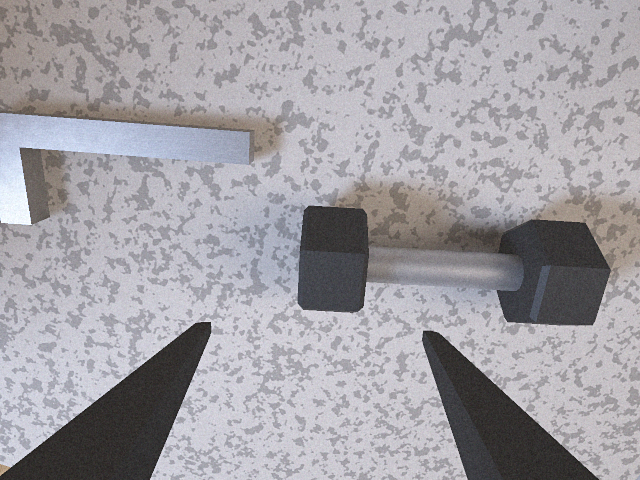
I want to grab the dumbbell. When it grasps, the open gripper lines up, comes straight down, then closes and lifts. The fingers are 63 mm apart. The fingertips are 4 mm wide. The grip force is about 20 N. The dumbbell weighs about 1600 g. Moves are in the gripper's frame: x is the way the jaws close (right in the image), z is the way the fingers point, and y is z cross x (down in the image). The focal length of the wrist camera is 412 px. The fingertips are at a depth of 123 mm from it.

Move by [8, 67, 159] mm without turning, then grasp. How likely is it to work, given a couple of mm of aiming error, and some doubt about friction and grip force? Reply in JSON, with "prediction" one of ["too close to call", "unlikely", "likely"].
{"prediction": "unlikely"}

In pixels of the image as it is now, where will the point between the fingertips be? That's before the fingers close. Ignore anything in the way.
[329, 295]

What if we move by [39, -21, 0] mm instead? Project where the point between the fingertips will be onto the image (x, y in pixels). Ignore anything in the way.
[459, 270]

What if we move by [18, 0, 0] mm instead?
[377, 333]
